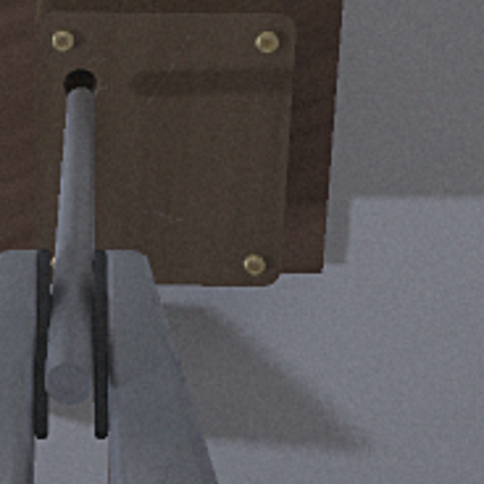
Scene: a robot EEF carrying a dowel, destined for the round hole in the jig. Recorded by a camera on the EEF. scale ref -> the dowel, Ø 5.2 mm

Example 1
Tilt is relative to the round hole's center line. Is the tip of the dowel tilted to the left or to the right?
The tip is tilted to the right.

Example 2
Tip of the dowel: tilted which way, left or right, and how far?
1.6° to the right

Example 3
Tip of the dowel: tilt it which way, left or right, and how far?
1.6° to the left
